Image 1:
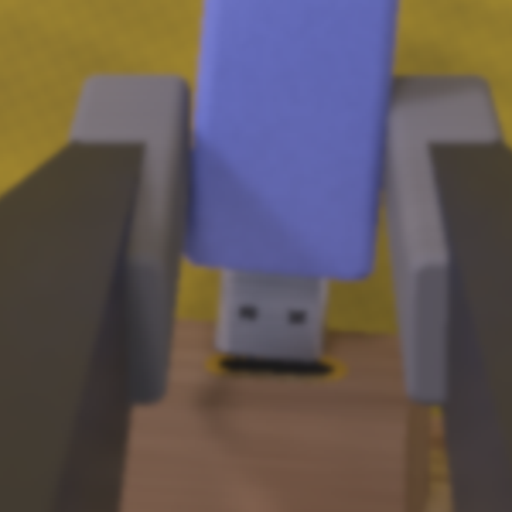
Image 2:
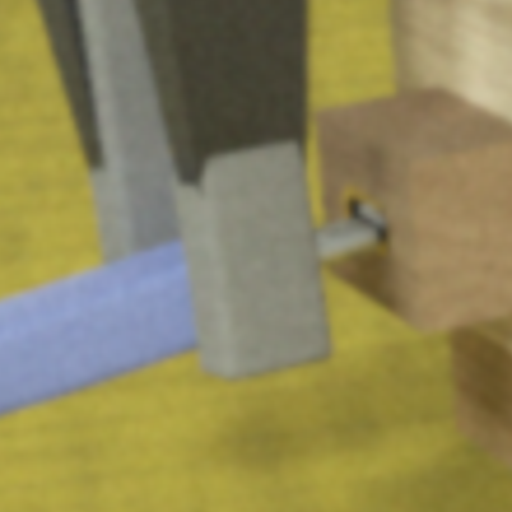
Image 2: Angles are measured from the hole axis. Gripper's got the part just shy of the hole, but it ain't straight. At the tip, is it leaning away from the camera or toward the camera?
Toward

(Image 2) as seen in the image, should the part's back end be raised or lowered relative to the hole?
it should be raised.

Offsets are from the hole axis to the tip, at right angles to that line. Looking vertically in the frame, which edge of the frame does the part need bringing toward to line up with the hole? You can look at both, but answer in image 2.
The top edge
